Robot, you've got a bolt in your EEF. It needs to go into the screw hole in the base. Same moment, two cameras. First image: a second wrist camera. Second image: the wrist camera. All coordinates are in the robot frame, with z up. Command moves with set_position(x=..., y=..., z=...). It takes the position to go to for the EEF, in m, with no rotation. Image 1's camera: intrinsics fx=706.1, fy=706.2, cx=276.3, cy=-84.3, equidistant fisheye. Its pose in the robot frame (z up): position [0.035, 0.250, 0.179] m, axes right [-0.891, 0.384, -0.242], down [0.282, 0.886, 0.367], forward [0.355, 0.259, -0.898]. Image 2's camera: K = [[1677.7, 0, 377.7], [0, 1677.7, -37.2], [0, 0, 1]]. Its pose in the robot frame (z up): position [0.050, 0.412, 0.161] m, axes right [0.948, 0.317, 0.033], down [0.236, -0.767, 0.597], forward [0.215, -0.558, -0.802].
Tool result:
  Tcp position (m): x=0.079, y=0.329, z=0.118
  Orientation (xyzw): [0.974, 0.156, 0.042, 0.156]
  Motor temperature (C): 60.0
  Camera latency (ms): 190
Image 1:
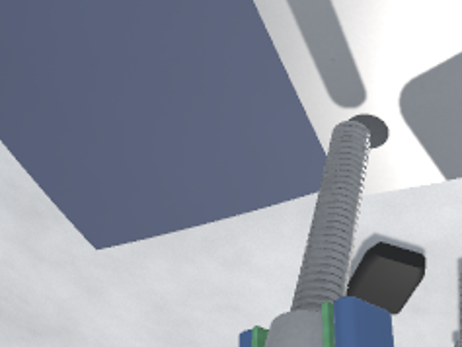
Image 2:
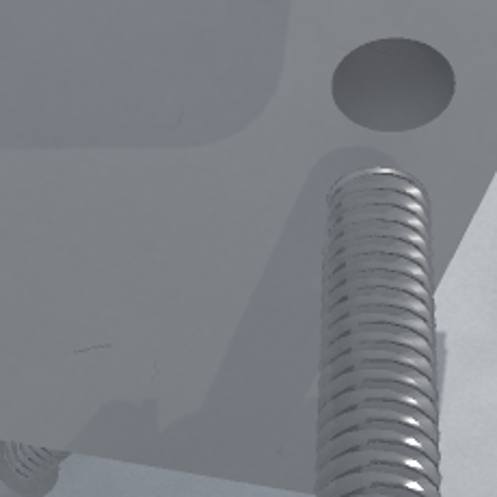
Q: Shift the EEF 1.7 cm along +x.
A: set_position(x=0.096, y=0.329, z=0.118)

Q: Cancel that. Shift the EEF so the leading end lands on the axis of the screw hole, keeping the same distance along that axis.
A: set_position(x=0.079, y=0.334, z=0.118)
